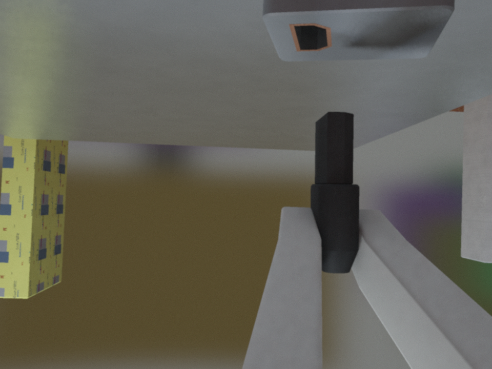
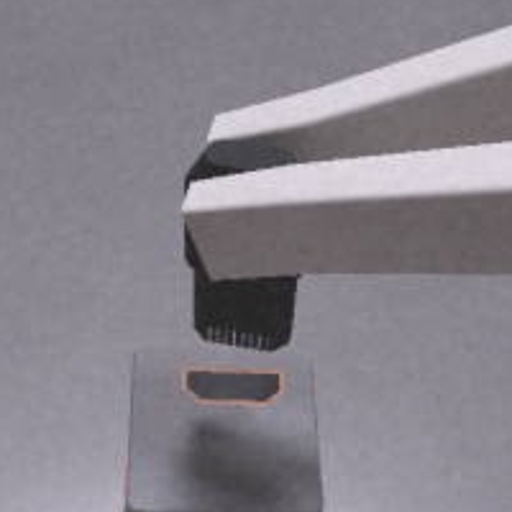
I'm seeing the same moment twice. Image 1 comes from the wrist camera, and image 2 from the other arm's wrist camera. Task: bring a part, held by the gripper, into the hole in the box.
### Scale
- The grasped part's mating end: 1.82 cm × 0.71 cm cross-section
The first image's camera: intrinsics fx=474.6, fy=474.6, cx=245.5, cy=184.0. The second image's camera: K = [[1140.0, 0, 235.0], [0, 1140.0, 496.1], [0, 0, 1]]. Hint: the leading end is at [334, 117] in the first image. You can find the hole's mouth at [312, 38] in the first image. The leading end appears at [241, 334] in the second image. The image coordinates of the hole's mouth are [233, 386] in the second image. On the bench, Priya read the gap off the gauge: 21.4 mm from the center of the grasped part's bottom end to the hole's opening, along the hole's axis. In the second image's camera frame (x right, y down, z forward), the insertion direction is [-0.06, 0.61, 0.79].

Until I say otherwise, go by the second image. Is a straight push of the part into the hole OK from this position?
Not yet. Swing the part's back end 2 deg to the right, pivoting on its leading end. Roll it 12 deg anticlockwise, as seen from its back end. Move the part 0.7 mm to the left and 6.5 mm further from the camera. Then push it straight in.
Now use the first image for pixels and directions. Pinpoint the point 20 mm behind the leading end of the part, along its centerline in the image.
[333, 192]
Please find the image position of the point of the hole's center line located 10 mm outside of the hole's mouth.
[310, 75]
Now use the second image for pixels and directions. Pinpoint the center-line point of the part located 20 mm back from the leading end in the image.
[245, 252]
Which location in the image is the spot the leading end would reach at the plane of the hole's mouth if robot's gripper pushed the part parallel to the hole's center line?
[234, 410]
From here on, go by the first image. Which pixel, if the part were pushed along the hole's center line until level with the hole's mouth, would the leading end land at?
[336, 37]
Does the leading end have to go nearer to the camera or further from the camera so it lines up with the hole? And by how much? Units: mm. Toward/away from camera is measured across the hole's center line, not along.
Further, 0.4 mm
